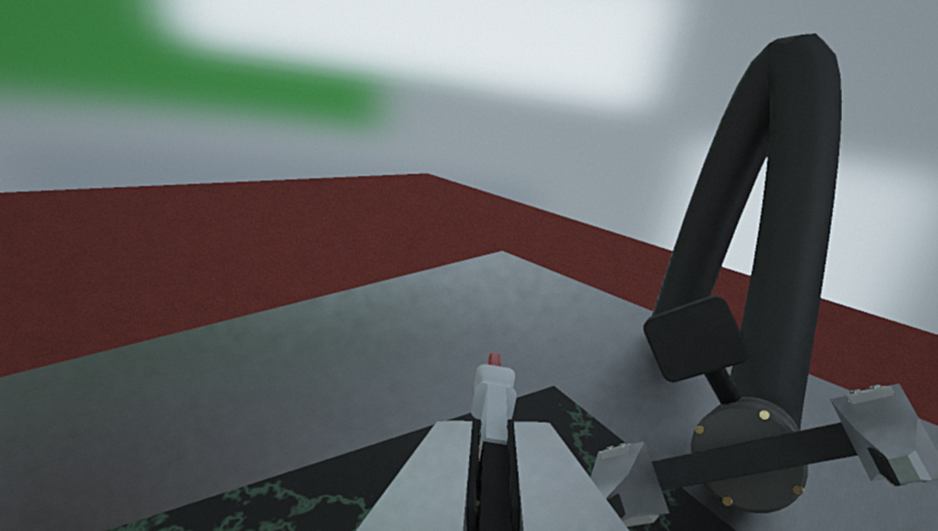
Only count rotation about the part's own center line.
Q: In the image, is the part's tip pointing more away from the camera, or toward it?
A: away
